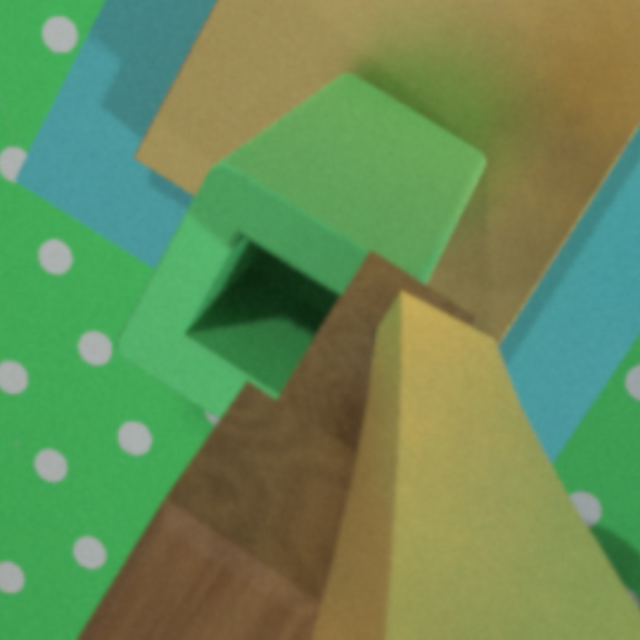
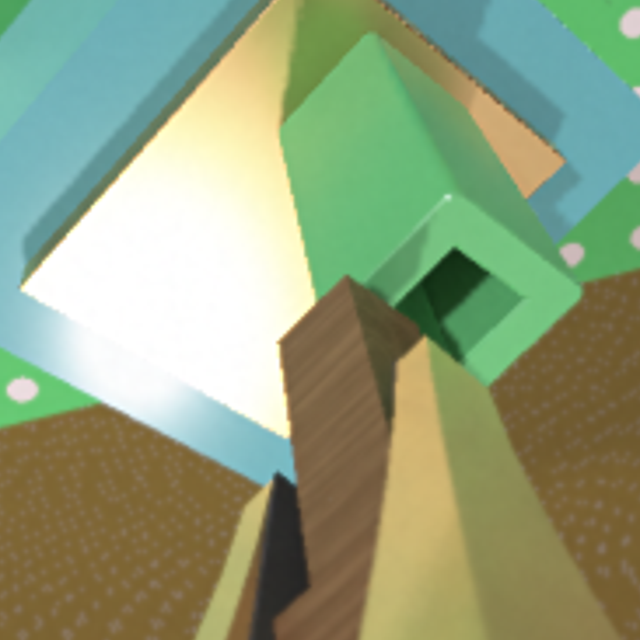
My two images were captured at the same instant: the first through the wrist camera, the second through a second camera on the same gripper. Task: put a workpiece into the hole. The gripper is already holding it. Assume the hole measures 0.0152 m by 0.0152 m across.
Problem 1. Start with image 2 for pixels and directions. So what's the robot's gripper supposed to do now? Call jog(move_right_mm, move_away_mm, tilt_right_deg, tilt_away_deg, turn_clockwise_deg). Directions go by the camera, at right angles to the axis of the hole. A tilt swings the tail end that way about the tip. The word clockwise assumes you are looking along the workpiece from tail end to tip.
jog(15.6, 6.7, 0, 1, -2)
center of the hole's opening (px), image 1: [262, 320]
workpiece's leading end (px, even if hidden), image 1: [392, 328]
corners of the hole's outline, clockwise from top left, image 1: [238, 235], [346, 303], [286, 402], [181, 336]
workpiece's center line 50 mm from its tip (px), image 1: [275, 574]
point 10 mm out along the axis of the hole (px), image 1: [237, 351]
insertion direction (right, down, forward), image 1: [0.19, -0.16, 0.97]
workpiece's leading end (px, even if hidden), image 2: [347, 329]
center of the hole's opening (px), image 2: [455, 310]
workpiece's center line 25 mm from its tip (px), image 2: [377, 454]
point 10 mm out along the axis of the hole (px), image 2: [473, 352]
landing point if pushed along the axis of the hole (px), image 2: [342, 311]
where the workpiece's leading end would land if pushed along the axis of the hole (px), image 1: [399, 314]
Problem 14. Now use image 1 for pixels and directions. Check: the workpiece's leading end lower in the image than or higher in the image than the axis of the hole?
higher
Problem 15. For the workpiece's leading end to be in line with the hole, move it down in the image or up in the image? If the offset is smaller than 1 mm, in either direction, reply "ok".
down
